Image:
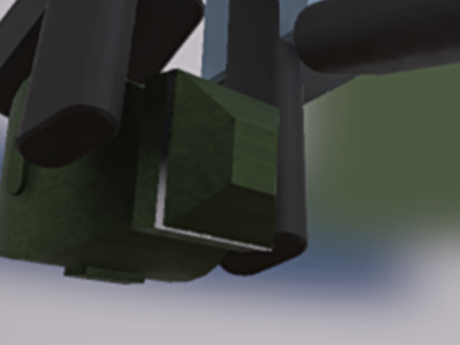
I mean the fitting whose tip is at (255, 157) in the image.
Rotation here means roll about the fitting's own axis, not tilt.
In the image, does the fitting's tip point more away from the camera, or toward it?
Toward
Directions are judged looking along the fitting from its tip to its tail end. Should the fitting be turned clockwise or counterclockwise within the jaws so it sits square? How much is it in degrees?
Clockwise, 15°
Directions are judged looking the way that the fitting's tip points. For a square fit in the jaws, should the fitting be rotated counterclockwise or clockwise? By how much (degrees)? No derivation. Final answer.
Counterclockwise, 15°
